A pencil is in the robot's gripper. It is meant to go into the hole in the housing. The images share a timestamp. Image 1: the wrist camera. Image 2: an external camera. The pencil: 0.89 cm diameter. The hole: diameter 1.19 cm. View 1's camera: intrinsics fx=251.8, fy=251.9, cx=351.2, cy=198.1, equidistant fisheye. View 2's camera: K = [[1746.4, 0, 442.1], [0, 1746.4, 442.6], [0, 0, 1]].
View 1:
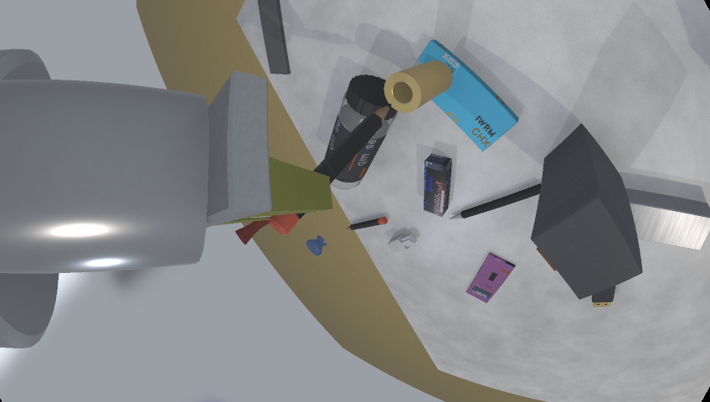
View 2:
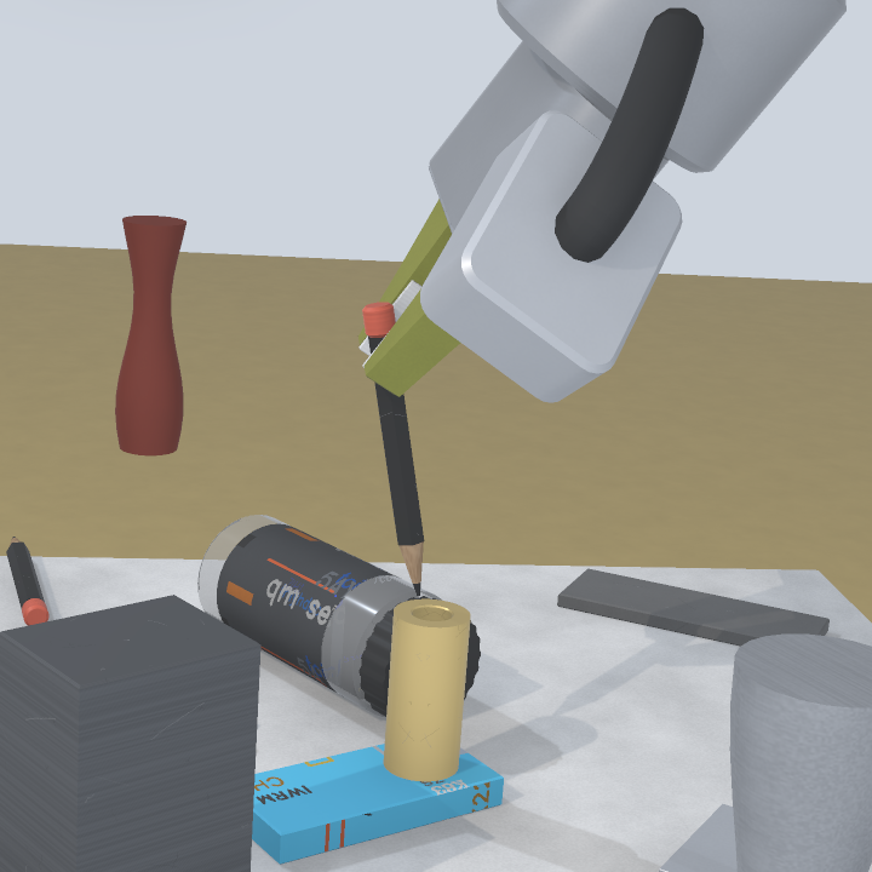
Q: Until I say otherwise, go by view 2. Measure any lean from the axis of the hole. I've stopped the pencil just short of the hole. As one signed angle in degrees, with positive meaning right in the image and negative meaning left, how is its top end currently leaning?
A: -11°
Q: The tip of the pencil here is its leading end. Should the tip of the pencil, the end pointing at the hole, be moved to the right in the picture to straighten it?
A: No
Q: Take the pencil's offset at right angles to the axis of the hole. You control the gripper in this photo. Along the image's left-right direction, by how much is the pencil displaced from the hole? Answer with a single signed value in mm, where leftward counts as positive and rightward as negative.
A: +4 mm
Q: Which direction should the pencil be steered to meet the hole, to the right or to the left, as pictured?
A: It should be steered to the right.
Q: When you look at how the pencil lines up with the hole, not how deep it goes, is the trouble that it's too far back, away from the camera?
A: Yes
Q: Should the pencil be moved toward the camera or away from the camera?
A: toward the camera
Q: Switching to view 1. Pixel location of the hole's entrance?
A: [401, 93]
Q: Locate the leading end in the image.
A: [390, 104]
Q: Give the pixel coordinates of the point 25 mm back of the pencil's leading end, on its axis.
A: [366, 128]
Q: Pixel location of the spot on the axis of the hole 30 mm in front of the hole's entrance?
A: [367, 110]
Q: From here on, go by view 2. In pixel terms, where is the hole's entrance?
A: [432, 613]
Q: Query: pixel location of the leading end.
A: [418, 595]
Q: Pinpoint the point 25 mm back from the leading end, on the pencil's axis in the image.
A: [407, 515]
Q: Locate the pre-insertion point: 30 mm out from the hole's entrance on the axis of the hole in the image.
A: [439, 515]
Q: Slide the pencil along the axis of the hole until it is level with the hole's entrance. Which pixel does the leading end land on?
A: [418, 602]
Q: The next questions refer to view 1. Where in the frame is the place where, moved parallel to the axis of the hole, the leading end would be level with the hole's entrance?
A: [392, 103]
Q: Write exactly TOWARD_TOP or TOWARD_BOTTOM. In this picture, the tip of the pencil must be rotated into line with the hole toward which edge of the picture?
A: TOWARD_BOTTOM
